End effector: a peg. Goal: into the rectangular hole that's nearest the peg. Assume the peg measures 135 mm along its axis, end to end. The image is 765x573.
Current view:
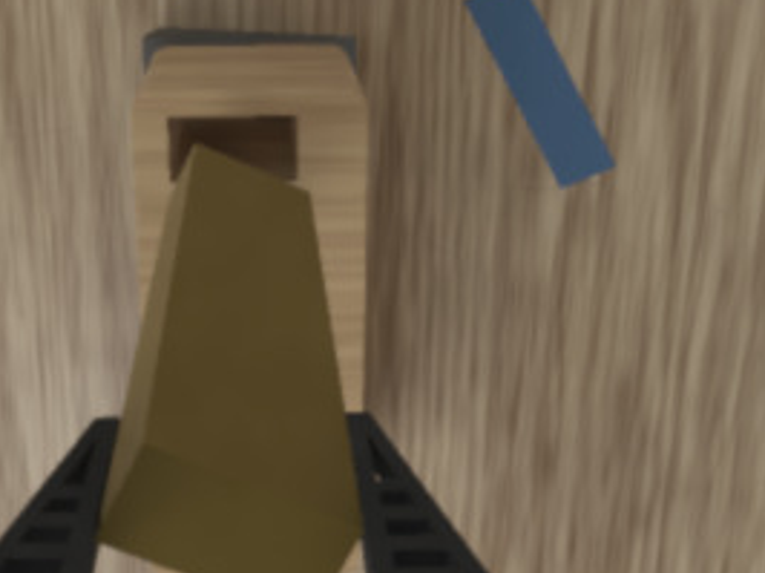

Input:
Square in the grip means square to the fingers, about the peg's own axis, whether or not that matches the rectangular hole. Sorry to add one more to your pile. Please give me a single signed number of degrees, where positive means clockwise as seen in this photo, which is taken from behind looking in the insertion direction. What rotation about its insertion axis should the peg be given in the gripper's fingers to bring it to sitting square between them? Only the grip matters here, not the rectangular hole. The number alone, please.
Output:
-25
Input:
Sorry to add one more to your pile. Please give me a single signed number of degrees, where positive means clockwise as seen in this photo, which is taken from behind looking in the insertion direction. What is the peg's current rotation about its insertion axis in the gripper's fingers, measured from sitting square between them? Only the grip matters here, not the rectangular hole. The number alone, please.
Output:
25
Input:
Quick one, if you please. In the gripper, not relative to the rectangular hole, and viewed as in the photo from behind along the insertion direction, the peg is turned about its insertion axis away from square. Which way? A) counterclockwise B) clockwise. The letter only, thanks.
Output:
B
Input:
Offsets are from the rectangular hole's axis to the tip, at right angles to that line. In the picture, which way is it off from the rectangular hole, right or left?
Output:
right
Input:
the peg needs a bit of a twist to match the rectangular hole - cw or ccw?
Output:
ccw
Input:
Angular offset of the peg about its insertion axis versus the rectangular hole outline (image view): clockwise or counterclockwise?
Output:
clockwise
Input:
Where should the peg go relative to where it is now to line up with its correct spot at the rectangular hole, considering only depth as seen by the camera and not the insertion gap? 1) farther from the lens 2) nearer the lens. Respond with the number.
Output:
2
